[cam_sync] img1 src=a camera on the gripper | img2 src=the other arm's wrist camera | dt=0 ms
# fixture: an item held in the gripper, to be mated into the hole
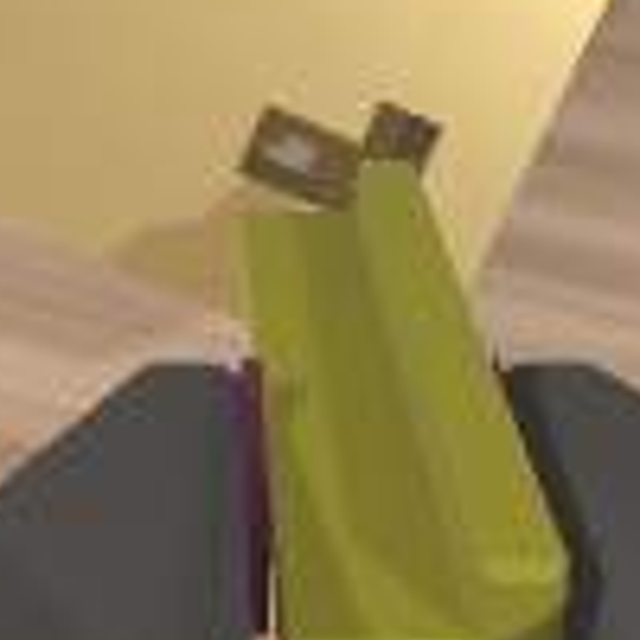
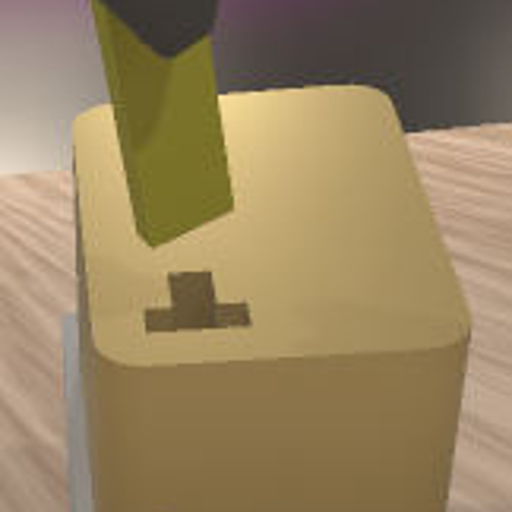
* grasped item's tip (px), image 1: (324, 236)
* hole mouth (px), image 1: (329, 171)
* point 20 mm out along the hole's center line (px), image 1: (349, 212)
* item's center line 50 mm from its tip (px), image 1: (406, 608)
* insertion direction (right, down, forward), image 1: [0.02, -0.21, 0.98]
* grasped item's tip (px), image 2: (170, 211)
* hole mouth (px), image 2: (193, 300)
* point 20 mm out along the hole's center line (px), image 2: (196, 164)
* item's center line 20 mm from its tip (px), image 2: (146, 76)
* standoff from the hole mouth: 14 mm
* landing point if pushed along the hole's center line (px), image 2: (170, 301)
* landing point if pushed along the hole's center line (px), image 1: (312, 207)
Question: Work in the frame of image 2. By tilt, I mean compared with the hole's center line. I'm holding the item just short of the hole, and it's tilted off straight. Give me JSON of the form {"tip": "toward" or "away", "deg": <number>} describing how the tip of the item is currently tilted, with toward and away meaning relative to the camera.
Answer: {"tip": "away", "deg": 6}
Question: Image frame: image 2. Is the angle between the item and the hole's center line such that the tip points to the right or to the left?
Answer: right
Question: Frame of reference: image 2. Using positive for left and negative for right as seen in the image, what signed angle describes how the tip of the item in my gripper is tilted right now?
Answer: -8°
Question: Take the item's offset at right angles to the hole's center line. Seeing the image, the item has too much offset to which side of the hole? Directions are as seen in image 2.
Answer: The left
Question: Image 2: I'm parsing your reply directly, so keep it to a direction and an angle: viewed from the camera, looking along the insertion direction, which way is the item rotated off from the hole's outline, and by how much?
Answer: counterclockwise 24°
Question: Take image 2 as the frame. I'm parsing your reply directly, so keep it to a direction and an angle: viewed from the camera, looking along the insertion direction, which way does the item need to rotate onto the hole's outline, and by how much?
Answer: clockwise 24°
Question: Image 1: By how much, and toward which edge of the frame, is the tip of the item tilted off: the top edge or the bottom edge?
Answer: 10° toward the top edge
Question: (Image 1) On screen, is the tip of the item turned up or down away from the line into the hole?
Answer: up
